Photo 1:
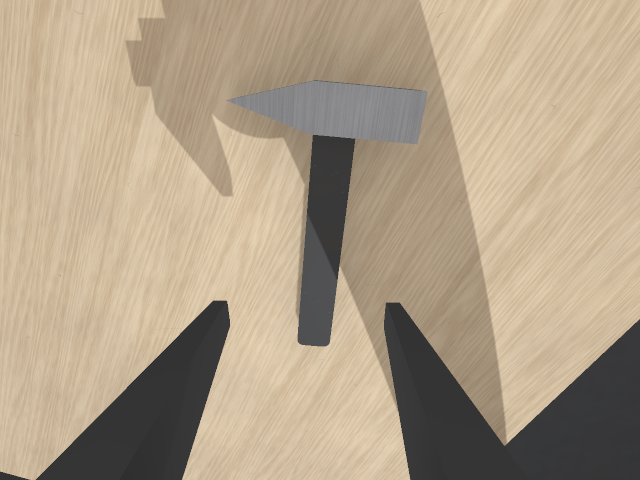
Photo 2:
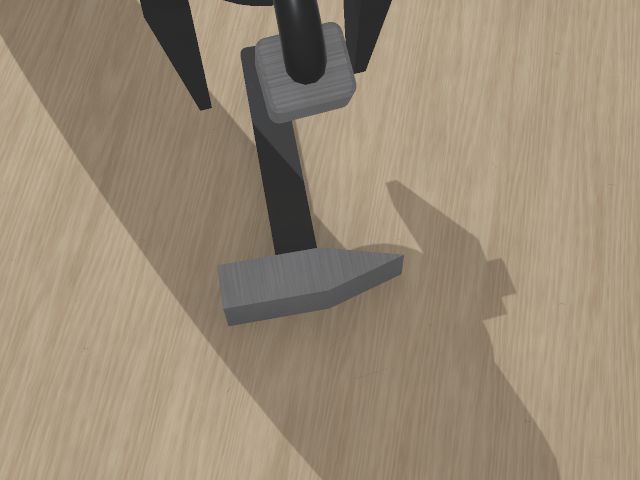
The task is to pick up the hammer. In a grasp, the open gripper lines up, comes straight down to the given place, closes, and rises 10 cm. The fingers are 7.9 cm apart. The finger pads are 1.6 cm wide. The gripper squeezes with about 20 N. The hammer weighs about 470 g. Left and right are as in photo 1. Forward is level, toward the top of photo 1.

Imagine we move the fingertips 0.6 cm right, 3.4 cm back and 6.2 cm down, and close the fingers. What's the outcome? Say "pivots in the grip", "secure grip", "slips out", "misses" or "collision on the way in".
pivots in the grip
